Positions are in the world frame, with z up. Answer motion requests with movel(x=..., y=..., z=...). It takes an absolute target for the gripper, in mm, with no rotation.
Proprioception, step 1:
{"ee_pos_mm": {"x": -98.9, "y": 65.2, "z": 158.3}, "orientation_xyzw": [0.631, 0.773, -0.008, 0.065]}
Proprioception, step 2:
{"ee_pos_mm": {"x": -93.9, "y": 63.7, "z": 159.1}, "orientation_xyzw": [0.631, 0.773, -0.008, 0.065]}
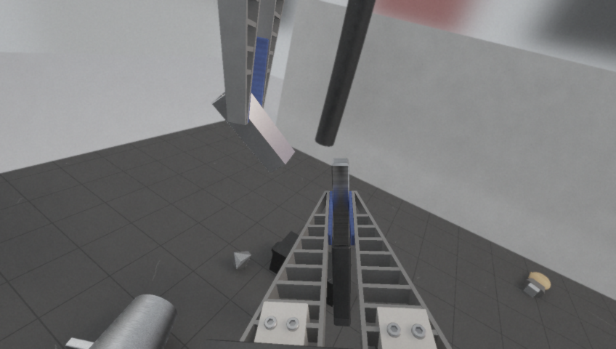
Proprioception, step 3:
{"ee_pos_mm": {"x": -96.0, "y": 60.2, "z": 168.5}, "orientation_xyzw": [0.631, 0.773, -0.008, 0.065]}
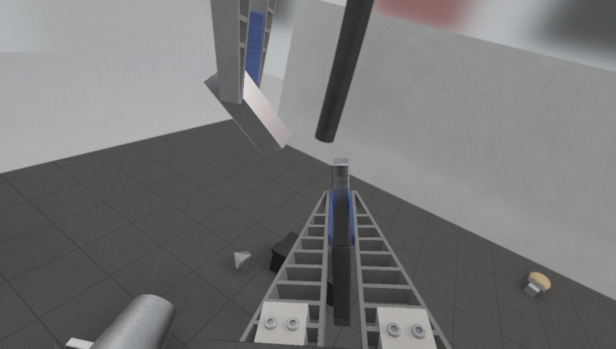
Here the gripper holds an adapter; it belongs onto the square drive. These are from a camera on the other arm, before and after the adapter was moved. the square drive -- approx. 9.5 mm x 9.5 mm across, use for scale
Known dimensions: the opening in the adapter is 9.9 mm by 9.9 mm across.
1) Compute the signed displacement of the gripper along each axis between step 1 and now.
{"x": 2.9, "y": -5.0, "z": 10.2}
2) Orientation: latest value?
[0.631, 0.773, -0.008, 0.065]
